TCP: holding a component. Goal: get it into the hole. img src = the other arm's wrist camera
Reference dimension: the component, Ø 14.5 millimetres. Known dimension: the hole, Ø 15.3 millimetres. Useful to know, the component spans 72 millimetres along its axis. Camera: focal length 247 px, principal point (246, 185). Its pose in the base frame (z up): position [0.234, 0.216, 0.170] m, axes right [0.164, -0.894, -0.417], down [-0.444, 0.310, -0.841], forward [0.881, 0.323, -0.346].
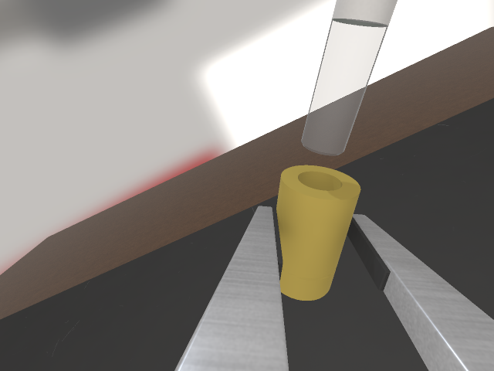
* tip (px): (321, 147)
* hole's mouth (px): (319, 180)
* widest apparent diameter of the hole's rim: 45 px
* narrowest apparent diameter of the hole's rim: 18 px
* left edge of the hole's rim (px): (298, 176)
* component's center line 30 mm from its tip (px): (351, 47)
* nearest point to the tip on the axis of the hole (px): (326, 150)
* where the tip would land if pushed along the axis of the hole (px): (315, 176)

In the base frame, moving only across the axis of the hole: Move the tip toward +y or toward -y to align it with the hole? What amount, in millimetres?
-y, 1.1 mm

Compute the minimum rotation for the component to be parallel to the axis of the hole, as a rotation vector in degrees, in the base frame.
[-4, 2, 1]

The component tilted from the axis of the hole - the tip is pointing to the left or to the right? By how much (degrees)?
left, 5°

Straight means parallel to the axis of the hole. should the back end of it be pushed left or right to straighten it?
left

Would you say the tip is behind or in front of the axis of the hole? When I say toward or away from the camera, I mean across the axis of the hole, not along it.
behind

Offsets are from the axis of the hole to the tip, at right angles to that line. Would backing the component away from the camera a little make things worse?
Yes

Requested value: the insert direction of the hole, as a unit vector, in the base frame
[0.00, 0.48, -0.88]

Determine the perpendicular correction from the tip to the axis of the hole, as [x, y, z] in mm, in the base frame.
[-2.6, -1.1, -0.6]
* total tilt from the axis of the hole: 5°
